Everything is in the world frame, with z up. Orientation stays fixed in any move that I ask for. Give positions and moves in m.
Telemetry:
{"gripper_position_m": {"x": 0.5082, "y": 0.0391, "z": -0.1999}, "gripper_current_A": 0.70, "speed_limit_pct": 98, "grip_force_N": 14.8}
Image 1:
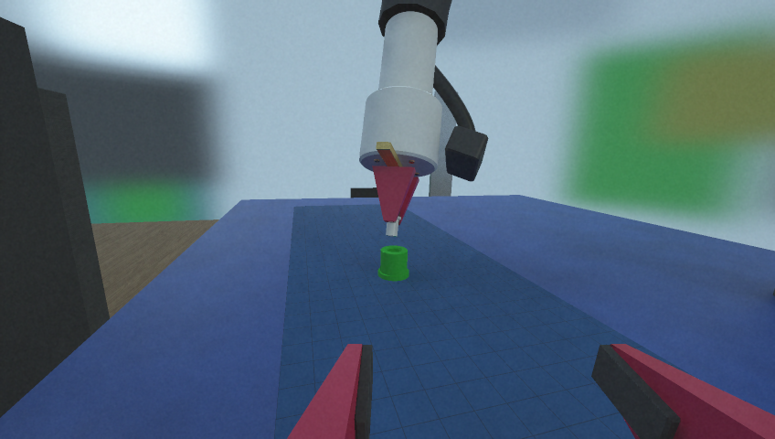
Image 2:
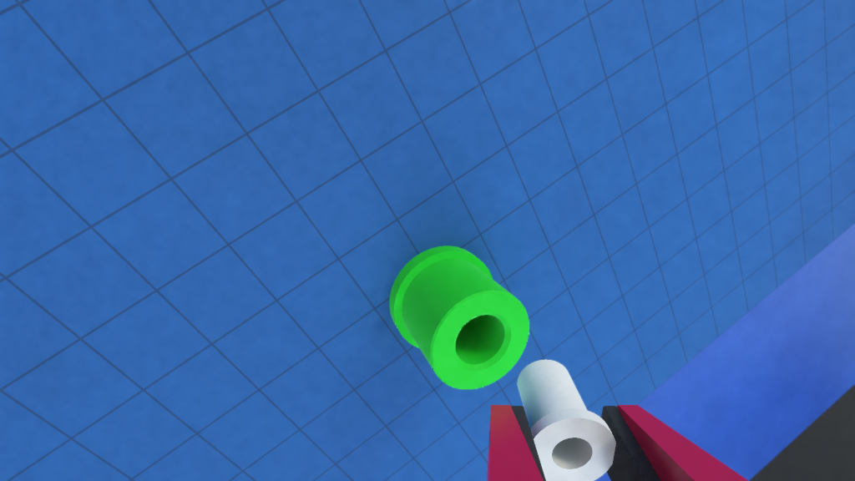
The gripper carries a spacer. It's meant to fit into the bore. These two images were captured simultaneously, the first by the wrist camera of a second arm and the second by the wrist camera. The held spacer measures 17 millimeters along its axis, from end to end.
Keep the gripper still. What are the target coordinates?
{"x": 0.5082, "y": 0.0391, "z": -0.1999}
